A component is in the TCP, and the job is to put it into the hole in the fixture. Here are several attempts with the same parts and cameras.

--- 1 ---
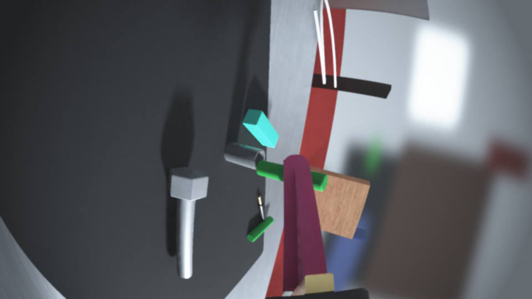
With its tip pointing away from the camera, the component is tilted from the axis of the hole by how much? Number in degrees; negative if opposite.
9

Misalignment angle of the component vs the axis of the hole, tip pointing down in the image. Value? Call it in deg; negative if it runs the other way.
2

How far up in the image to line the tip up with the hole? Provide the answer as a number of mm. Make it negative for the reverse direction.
5.3

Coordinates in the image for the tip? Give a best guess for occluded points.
(260, 167)

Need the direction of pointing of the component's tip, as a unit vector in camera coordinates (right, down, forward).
[-0.81, -0.15, 0.57]

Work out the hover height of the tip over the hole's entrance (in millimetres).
2.8 mm

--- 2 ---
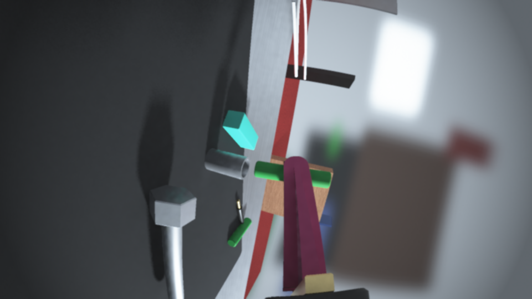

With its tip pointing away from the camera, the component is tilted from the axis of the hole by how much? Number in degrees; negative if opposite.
-6

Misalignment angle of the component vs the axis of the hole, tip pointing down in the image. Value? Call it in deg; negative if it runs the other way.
5

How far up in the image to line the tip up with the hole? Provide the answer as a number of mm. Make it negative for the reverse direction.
-1.8

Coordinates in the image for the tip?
(255, 168)

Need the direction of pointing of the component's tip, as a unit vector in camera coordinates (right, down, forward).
[-0.98, -0.15, 0.15]

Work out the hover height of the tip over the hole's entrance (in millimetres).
6.7 mm

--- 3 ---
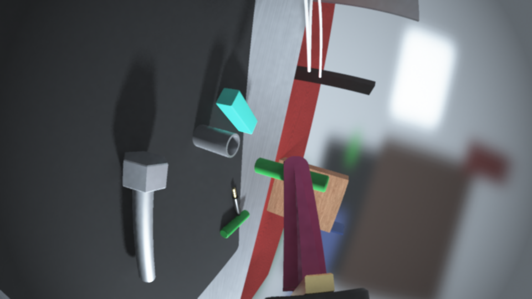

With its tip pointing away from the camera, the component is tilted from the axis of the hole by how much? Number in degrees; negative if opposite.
2

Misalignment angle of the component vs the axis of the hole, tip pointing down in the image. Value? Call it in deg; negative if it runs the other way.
2

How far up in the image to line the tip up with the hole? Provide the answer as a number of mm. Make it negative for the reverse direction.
7.1

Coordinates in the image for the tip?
(257, 164)

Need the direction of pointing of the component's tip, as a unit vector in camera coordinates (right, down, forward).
[-0.90, -0.23, 0.38]

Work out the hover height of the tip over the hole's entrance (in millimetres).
11.3 mm

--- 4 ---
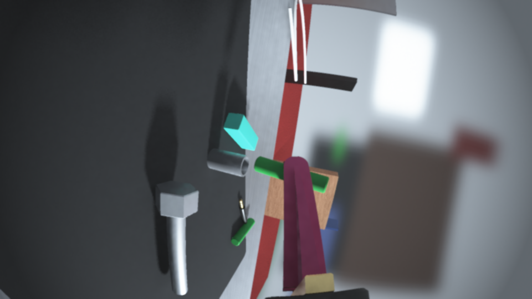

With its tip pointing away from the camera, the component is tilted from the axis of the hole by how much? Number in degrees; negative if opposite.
3

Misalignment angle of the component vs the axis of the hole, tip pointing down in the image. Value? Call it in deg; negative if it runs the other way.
-5

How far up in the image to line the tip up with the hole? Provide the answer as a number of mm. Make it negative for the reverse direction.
-3.9

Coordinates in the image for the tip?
(257, 163)

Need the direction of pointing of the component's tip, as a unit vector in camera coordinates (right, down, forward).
[-0.90, -0.26, 0.35]

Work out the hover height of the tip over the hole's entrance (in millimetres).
9.1 mm
